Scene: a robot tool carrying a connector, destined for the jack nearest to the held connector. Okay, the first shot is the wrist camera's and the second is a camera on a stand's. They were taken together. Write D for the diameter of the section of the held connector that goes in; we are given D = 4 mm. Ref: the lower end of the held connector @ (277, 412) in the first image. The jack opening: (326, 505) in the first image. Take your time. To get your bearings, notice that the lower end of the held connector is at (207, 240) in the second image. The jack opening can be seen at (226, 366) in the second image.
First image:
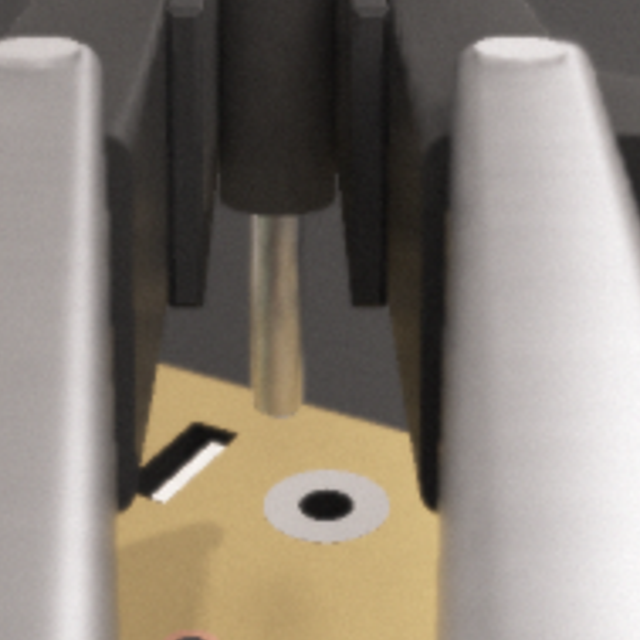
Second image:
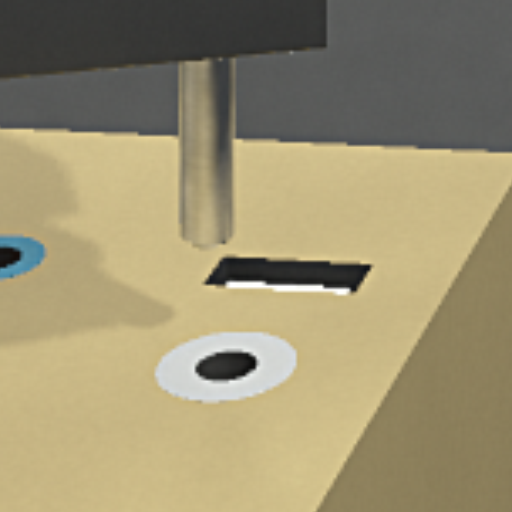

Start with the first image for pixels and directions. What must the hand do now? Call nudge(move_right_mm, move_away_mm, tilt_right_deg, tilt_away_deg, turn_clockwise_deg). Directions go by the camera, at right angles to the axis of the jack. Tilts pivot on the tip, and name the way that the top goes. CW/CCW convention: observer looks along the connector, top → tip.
nudge(3.8, -0.2, -1, -6, 0)
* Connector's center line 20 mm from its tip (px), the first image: (277, 172)
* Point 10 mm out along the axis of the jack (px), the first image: (324, 395)
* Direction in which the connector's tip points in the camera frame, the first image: [0.00, 0.99, 0.15]
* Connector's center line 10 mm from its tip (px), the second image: (206, 115)
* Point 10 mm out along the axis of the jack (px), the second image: (211, 244)
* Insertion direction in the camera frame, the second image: [0.06, 0.91, 0.41]
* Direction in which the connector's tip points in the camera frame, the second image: [-0.05, 0.91, 0.40]
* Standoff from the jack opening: 8 mm
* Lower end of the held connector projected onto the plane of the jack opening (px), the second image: (219, 342)
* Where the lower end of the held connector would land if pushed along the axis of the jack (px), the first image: (279, 504)

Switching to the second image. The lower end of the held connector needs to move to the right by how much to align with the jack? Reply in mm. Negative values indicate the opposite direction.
0
